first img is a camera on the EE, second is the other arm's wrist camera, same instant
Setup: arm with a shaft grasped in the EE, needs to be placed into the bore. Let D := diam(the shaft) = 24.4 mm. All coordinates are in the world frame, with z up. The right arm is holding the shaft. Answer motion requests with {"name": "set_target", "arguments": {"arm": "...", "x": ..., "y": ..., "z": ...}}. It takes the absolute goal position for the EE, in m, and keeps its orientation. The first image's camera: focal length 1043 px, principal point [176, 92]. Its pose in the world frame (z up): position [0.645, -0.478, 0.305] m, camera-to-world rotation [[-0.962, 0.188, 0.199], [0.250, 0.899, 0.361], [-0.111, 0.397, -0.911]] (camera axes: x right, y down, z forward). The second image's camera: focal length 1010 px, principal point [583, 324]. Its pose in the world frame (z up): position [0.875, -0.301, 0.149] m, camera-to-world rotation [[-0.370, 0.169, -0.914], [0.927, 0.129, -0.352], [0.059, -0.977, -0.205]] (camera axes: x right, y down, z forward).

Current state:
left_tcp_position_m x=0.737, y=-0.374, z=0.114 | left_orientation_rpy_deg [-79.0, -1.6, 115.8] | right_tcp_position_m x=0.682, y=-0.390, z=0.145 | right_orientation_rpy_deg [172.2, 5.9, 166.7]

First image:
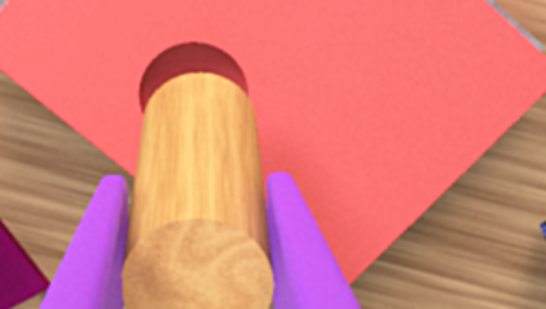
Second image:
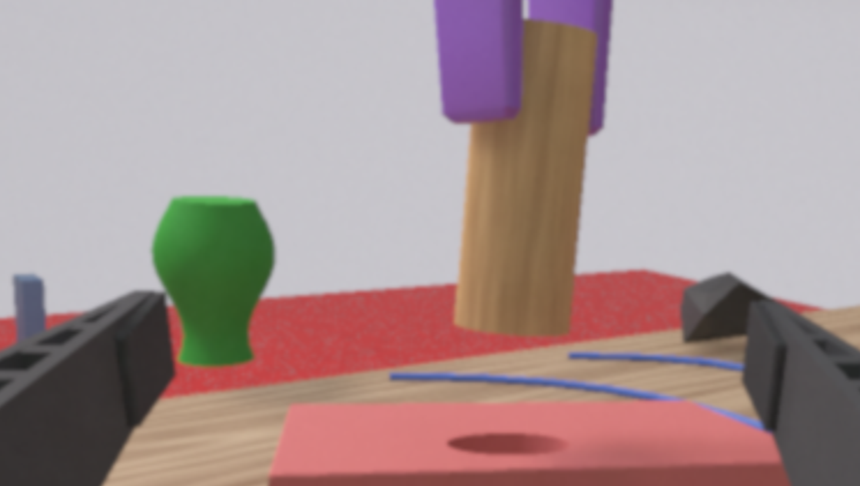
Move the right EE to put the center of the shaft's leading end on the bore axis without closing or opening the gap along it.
{"name": "set_target", "arguments": {"arm": "right", "x": 0.683, "y": -0.390, "z": 0.145}}

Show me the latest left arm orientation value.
[-79.0, -1.6, 115.8]

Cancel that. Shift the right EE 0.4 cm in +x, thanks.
{"name": "set_target", "arguments": {"arm": "right", "x": 0.686, "y": -0.390, "z": 0.145}}
